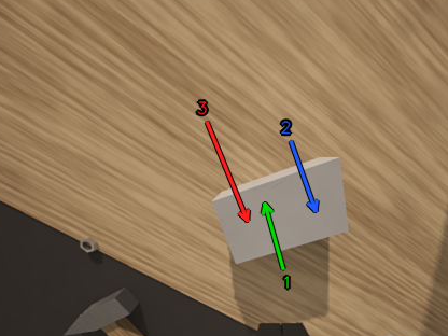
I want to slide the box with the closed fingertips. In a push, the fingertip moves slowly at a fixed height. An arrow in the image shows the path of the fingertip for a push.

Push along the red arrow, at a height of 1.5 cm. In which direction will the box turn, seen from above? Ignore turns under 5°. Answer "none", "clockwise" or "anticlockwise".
anticlockwise
